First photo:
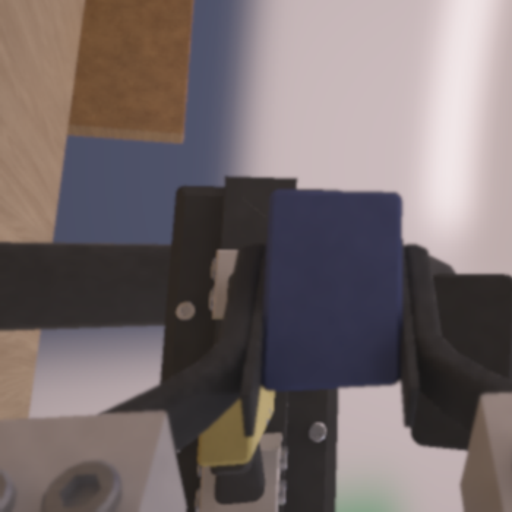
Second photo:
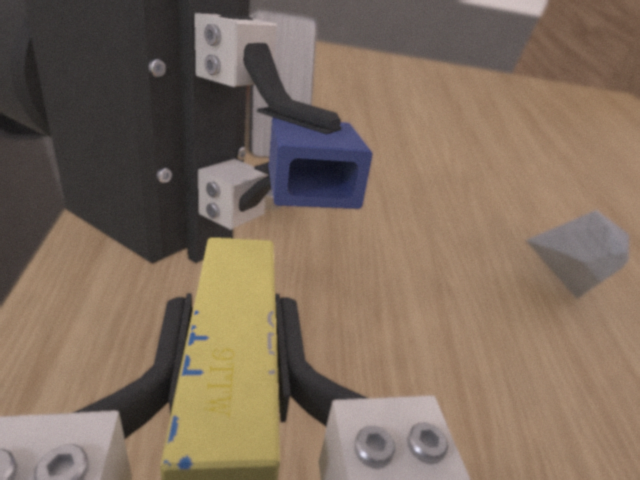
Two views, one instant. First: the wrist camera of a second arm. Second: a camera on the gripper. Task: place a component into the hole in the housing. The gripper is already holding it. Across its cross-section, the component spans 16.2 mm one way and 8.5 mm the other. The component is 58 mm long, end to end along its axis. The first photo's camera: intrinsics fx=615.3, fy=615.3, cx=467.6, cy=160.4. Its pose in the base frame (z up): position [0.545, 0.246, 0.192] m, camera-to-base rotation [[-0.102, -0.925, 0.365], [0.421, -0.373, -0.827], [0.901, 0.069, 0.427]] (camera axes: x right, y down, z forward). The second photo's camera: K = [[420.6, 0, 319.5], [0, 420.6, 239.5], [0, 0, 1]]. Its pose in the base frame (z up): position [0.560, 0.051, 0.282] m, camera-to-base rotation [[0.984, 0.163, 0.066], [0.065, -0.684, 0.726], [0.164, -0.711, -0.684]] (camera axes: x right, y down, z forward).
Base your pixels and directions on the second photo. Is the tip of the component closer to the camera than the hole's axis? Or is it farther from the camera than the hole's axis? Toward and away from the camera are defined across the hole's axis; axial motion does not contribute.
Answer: farther
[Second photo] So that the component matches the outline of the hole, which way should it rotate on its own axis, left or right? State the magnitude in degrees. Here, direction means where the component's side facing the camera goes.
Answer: 0°
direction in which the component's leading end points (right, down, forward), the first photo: [0.23, -0.25, -0.94]
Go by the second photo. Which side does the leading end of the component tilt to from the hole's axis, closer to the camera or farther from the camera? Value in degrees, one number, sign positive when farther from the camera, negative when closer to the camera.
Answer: -1
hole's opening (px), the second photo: [322, 179]
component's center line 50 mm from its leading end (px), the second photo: [225, 431]
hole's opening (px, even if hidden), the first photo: [335, 287]
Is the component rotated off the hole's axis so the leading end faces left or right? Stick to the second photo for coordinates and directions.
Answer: right
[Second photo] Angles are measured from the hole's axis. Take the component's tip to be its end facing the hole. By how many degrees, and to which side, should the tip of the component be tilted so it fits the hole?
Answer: 3° to the left
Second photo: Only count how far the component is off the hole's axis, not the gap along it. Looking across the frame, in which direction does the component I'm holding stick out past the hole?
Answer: To the left.
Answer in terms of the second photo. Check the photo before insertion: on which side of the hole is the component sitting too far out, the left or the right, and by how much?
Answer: The left, 24.1 mm
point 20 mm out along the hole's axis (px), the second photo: [337, 214]
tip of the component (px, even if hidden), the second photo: [240, 252]
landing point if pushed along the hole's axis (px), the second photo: [240, 233]
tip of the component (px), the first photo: [227, 413]
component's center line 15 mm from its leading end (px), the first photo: [237, 402]
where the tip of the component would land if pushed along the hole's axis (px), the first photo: [217, 425]
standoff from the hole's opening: 9.3 mm
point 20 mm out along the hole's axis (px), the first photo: [334, 288]
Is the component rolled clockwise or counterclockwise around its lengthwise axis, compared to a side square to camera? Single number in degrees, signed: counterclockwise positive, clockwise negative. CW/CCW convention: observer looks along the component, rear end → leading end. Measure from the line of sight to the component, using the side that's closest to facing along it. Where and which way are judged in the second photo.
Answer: +2
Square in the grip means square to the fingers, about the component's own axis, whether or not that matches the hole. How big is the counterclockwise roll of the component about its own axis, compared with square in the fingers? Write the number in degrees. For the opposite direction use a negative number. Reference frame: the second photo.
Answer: 0
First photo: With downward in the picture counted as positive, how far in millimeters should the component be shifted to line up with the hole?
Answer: -21.0 mm
